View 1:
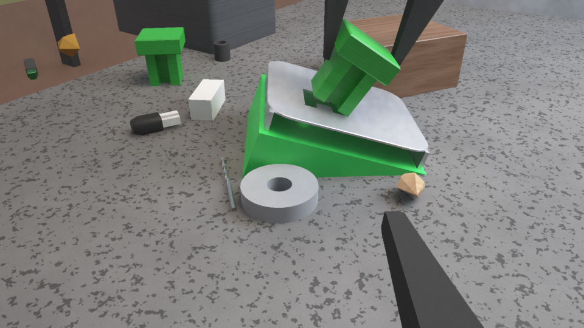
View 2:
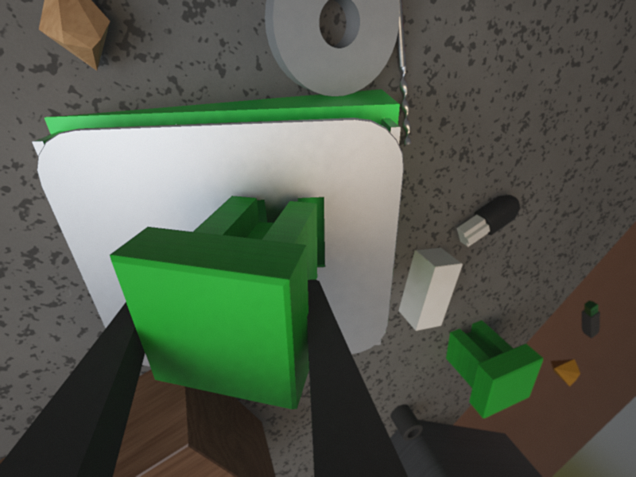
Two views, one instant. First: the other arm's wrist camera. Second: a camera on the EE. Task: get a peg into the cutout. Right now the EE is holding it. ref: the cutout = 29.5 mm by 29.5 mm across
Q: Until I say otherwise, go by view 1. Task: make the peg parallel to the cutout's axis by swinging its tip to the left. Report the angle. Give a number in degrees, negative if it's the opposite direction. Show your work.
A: Tip at (329, 98)
30 mm back along its center line: (354, 64)
If it were straight, that would be at (343, 59)
The difference has a component of 12.3 px to the right
At about 1.46 px/mm, that's 12.3 / 1.46 = 8.4 mm
Its back end leans asin(8.4 / 30) = 16° that way, so its tip points to the left
Answer: -16

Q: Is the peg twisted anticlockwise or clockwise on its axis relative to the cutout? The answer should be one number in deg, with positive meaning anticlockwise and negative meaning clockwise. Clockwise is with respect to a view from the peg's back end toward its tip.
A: -1

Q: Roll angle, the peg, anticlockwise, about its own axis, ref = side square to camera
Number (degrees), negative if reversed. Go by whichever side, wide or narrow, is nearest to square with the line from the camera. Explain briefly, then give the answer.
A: Across its tip, its midline runs from (312, 87) to (345, 108)
Square to the camera, that would run from (312, 85) to (345, 110)
So it's rolled about 18° anticlockwise
Answer: 18

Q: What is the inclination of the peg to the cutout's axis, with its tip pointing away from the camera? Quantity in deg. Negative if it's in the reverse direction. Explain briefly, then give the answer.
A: If it were straight, the peg would be seen about 70° from end-on
It's seen about 75° from end-on
Its back end leans 75 - 70 = 5° further from the camera, so its tip points nearer to the camera
Answer: -5

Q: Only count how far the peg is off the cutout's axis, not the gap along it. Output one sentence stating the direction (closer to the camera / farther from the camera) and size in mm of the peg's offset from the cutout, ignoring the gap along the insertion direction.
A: The peg is 1.3 mm closer to the camera.
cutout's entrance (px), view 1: (323, 101)
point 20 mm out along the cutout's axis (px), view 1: (332, 76)
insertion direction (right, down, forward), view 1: [-0.29, 0.82, 0.49]
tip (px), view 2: (276, 237)
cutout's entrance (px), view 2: (284, 236)
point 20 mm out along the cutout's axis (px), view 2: (283, 267)
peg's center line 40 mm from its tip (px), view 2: (224, 316)
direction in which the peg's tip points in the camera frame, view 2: [0.23, -0.50, 0.84]
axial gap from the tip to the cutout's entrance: 4.5 mm
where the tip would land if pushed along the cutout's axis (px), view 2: (276, 231)
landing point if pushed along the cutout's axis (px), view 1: (326, 103)
